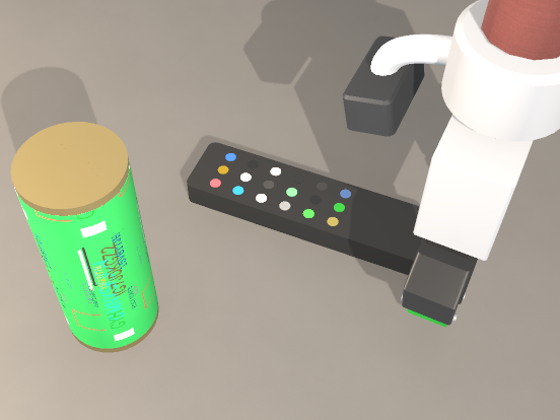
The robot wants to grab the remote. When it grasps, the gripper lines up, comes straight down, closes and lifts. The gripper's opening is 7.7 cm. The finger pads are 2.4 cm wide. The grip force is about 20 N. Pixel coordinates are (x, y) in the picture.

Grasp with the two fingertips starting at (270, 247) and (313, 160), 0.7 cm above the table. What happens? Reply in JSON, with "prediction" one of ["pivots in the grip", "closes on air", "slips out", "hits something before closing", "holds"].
{"prediction": "holds"}
